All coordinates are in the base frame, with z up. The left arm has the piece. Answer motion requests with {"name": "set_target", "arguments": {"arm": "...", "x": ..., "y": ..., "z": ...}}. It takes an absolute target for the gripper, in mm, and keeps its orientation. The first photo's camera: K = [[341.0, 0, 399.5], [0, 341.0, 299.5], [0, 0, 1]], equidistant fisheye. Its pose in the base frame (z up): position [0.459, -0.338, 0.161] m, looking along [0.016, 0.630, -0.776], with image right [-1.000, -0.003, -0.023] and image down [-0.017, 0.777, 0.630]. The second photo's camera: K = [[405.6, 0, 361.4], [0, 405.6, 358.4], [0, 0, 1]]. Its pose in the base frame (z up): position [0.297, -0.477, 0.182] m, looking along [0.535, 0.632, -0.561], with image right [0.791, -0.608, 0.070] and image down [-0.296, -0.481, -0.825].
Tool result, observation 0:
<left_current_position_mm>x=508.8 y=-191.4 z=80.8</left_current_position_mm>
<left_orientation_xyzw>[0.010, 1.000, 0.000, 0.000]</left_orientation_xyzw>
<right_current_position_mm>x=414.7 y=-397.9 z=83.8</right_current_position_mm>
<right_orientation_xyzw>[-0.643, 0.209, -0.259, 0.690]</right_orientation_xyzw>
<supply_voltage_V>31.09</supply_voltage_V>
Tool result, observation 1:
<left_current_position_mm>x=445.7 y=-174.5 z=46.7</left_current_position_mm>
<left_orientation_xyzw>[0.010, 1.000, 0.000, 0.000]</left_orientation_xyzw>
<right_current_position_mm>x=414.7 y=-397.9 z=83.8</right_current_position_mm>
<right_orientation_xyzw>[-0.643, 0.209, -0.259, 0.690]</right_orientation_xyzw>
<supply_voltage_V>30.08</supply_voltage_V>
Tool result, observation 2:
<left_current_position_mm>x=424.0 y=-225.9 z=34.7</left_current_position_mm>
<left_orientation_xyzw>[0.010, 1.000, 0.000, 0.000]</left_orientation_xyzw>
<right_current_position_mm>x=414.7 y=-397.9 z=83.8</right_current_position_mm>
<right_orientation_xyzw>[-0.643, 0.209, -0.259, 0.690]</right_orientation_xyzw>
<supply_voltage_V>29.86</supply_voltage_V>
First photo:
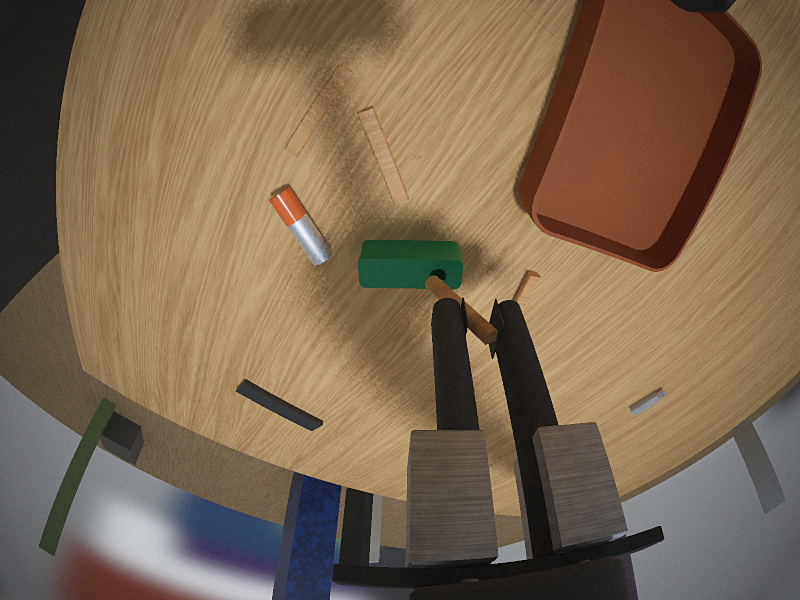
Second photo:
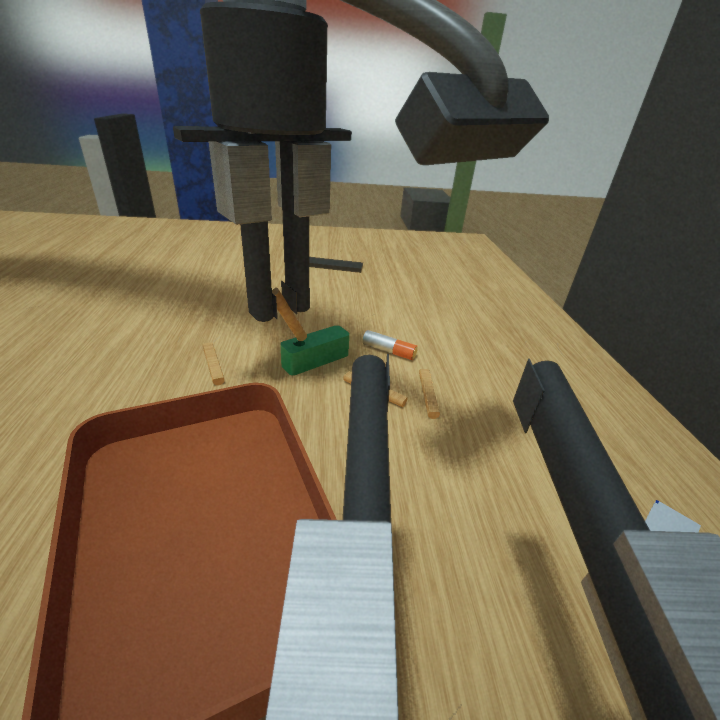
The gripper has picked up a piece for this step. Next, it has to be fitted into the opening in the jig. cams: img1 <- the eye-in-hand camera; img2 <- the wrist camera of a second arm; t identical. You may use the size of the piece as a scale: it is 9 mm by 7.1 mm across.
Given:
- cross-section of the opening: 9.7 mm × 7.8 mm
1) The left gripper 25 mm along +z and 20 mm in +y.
{"name": "set_target", "arguments": {"arm": "left", "x": 424.0, "y": -205.9, "z": 59.7}}
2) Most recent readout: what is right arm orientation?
[-0.643, 0.209, -0.259, 0.690]
